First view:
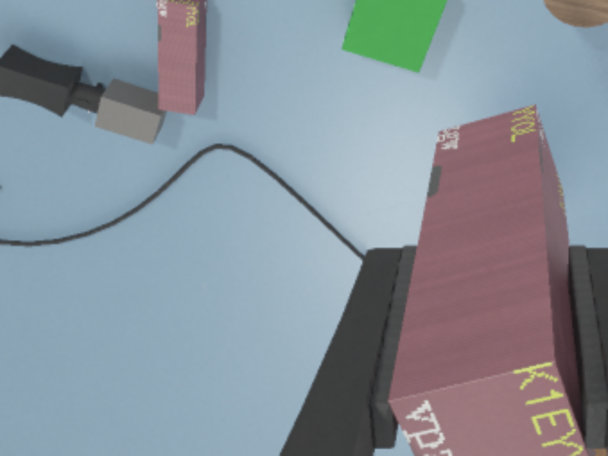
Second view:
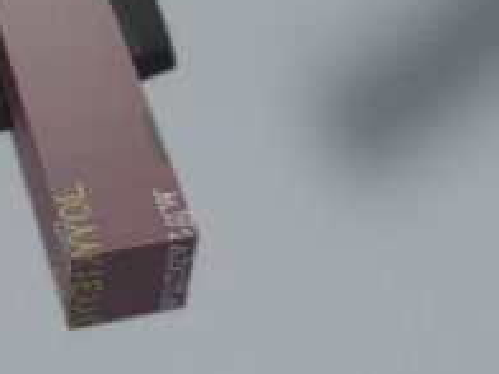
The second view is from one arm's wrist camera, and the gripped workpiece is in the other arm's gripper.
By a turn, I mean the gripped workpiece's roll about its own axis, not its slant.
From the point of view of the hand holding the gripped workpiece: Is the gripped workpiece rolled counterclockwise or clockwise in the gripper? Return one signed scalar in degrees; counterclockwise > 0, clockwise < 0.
17.0
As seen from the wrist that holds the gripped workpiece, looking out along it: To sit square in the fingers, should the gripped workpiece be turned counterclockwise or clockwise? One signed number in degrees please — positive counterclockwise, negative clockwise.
-17.0
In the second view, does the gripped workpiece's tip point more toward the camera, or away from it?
toward
